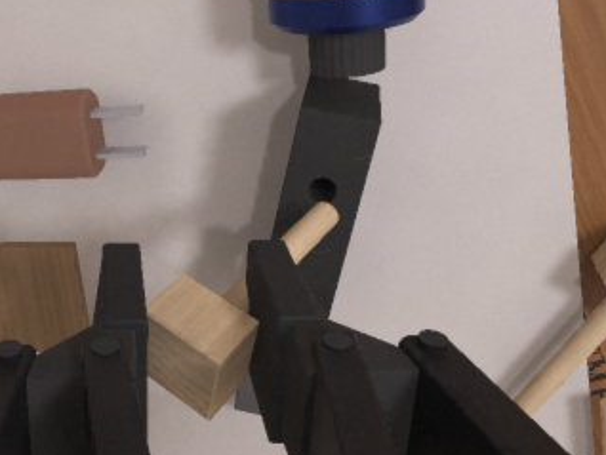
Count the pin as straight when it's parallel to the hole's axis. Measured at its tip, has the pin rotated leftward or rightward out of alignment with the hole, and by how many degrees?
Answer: Rightward, 24.1°
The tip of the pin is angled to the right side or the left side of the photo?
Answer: It is angled to the right side.
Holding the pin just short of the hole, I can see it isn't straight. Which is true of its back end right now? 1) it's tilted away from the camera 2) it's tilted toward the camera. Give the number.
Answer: 1
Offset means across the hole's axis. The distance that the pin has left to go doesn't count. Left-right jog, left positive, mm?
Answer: 1.4 mm
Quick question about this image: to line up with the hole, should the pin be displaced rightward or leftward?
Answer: It should be displaced leftward.
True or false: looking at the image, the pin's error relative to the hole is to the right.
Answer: True
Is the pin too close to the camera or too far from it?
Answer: Too far
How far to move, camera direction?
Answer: 2.1 mm toward the camera.
